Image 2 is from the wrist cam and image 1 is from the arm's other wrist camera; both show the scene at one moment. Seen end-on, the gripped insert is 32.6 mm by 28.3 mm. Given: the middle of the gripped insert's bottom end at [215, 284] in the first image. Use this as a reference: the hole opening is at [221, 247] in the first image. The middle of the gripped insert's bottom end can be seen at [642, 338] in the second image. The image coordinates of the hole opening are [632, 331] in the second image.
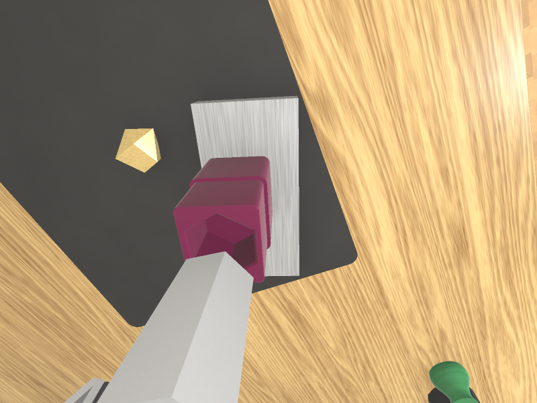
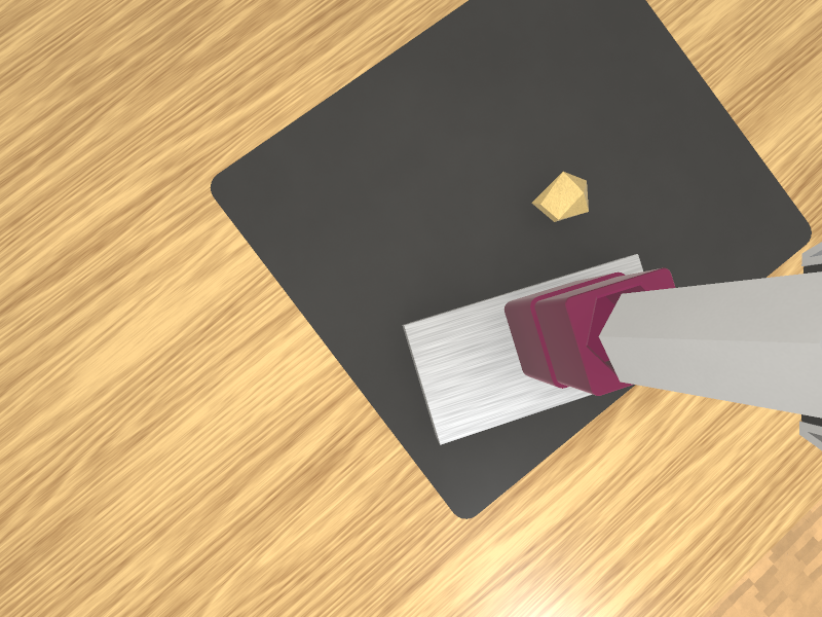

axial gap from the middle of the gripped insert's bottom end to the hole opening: 16 mm
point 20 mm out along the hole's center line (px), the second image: [671, 332]
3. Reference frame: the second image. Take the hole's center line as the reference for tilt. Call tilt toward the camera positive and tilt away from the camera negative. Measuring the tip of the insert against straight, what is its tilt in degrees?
+9°
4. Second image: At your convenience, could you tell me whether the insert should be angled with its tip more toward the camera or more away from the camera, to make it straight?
Away
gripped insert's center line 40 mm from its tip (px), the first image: [185, 371]
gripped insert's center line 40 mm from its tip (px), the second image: [776, 343]
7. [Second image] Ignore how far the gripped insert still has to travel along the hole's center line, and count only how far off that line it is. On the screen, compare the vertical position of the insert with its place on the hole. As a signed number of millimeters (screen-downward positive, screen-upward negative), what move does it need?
-2 mm
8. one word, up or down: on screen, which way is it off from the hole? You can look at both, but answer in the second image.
down
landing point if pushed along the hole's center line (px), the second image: [614, 336]
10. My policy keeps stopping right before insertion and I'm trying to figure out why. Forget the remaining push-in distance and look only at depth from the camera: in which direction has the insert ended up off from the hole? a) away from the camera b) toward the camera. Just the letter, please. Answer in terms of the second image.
b
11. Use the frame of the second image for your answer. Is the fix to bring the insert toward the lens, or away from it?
Away from the lens, 7 mm.
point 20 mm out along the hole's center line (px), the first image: [210, 277]
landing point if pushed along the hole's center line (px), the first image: [223, 260]
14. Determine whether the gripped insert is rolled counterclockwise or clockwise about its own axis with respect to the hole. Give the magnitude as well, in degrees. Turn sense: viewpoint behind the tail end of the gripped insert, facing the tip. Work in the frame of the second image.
clockwise, 20 deg
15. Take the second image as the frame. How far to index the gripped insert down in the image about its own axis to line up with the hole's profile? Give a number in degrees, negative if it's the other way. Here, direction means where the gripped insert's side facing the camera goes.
20
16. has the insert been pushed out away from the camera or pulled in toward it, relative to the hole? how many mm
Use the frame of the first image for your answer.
pushed out away from the camera, 7 mm
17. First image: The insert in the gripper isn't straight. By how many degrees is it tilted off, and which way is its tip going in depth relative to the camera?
9°, tip away from the camera
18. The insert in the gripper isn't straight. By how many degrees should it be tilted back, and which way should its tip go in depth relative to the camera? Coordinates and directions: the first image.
9°, tip toward the camera
